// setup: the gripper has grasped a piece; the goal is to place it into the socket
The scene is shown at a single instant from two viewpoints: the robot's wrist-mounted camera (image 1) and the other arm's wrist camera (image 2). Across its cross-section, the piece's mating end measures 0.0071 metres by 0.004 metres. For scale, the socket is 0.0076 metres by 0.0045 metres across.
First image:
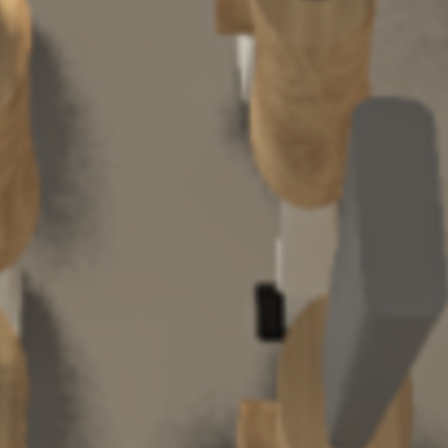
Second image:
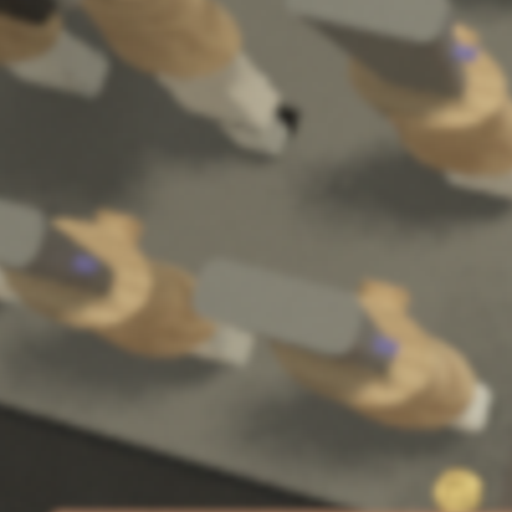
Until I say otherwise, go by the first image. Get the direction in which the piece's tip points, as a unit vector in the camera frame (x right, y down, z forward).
[-0.07, 0.32, 0.94]

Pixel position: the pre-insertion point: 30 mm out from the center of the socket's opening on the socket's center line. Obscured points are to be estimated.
[300, 174]

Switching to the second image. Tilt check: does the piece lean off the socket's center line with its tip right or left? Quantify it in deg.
Right, 0.9°

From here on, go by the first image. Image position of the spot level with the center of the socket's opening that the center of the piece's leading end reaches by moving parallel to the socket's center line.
[304, 311]

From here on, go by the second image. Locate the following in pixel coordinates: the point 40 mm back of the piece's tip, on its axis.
[174, 36]

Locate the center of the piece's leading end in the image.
[263, 138]

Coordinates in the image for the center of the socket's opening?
[273, 118]

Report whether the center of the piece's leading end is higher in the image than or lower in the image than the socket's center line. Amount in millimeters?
Lower, 3.3 mm

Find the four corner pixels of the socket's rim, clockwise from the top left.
[254, 98], [300, 109], [292, 139], [245, 127]

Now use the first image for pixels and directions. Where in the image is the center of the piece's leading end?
[306, 303]

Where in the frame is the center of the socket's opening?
[275, 311]

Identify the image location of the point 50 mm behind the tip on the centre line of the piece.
[312, 66]

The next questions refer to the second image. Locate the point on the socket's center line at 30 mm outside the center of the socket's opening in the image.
[212, 65]

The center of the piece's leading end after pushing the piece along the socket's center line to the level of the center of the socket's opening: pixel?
[266, 141]

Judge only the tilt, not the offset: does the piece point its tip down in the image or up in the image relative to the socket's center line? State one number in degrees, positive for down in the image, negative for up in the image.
5.8

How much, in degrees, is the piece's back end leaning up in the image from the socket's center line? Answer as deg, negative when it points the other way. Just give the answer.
5.8

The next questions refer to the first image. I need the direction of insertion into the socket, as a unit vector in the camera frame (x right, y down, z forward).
[-0.16, 0.36, 0.92]

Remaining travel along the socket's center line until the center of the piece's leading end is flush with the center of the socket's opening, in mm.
1.9 mm

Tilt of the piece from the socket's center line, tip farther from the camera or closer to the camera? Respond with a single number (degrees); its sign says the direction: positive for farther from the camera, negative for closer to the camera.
3.5

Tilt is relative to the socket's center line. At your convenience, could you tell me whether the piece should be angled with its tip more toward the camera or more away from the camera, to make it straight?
Toward

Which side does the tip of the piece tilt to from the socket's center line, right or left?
Right

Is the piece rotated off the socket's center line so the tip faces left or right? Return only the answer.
Right
